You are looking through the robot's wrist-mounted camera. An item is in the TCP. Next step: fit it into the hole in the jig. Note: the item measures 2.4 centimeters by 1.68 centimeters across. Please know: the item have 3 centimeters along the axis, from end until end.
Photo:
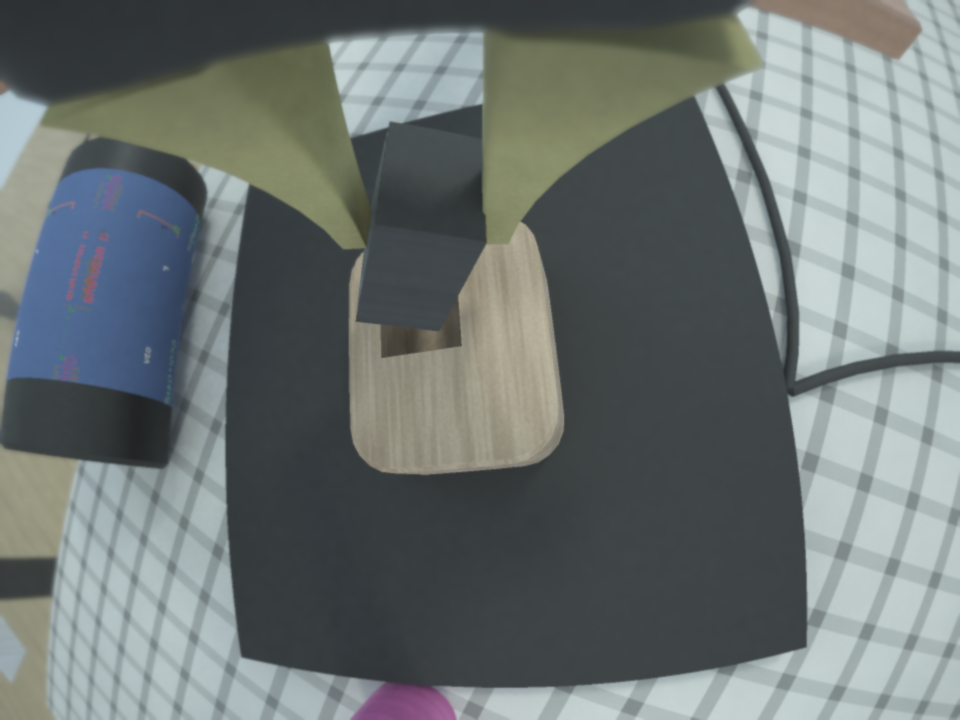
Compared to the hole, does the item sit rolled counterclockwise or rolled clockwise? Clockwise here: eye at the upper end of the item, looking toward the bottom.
clockwise
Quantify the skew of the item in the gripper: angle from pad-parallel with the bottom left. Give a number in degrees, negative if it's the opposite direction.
17.7
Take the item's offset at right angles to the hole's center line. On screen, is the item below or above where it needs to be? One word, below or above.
above
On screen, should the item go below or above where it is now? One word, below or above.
below
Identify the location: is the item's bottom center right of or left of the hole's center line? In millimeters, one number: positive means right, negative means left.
-0.6
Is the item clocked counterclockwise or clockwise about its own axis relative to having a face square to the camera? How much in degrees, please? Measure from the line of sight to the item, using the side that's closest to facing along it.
11.3° counterclockwise
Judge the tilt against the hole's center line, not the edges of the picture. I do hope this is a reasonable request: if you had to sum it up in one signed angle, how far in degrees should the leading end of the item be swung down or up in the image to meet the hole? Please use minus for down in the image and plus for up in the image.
+9.6°
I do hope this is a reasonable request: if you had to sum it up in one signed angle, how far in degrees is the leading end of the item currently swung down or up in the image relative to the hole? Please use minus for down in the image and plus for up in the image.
-9.6°
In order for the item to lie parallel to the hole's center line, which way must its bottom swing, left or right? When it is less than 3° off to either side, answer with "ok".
right
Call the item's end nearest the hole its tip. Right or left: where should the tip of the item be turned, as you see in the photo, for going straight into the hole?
right
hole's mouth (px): (417, 297)
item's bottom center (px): (401, 276)
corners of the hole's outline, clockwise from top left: (379, 254), (454, 239), (461, 346), (381, 358)
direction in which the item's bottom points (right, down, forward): [-0.31, 0.39, 0.87]
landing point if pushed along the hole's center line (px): (415, 291)
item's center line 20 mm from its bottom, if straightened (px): (358, 232)
